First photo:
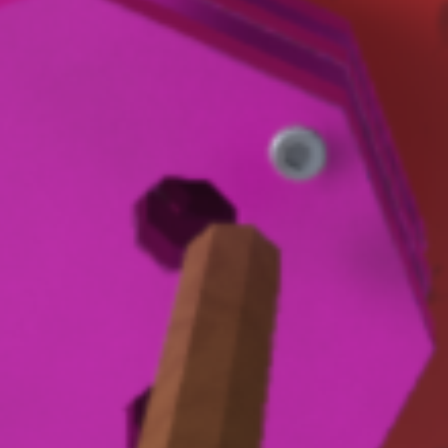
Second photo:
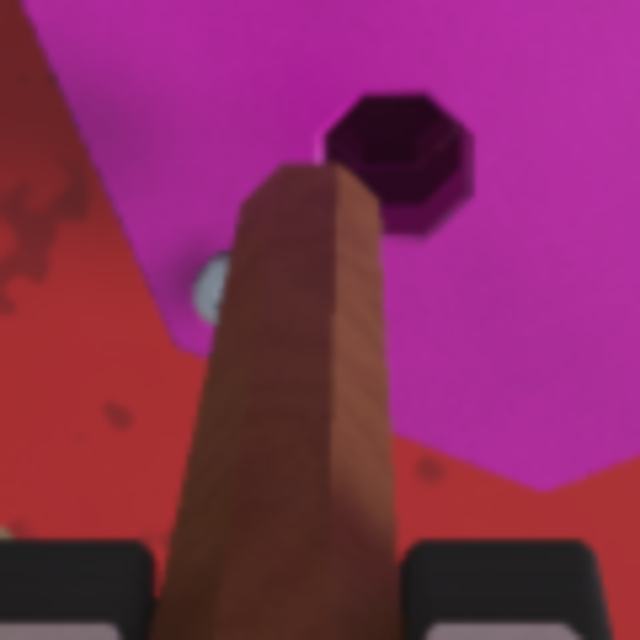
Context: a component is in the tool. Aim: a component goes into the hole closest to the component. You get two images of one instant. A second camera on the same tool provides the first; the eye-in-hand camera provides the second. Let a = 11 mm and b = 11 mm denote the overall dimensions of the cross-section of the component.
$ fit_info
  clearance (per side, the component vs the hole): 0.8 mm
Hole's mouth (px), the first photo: [187, 226]
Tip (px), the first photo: [234, 265]
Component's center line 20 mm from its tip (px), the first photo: [219, 351]
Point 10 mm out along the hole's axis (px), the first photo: [178, 258]
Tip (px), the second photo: [309, 230]
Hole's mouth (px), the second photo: [394, 165]
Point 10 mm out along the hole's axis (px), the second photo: [398, 205]
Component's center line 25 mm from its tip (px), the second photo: [301, 347]
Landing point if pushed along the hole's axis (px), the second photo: [312, 176]
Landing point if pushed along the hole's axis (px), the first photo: [243, 222]

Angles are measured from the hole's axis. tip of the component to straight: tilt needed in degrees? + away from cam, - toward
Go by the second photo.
-3.0°

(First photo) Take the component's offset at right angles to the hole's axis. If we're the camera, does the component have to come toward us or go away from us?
away from us

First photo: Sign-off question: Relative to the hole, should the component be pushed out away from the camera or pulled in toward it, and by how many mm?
Out away from the camera, 2.5 mm
